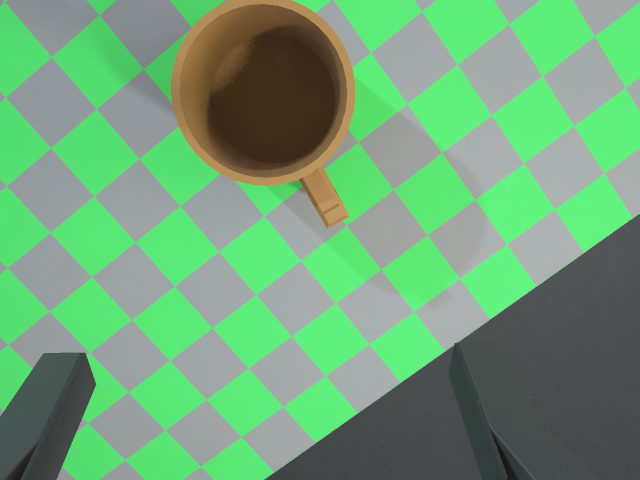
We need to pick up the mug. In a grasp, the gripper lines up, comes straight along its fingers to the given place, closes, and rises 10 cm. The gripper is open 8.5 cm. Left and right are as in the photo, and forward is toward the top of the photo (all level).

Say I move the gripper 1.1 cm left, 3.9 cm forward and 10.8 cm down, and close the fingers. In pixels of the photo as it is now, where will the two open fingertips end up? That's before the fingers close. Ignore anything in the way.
[157, 163] and [358, 160]

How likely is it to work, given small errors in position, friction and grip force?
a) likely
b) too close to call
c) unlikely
c

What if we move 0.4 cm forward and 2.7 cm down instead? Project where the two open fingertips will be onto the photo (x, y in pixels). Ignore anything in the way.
[127, 310] and [425, 302]

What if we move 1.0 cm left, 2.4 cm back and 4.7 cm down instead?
[124, 367] and [378, 360]

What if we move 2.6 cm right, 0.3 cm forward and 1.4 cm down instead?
[212, 330] and [534, 322]

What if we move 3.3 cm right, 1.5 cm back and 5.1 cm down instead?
[255, 335] and [502, 328]
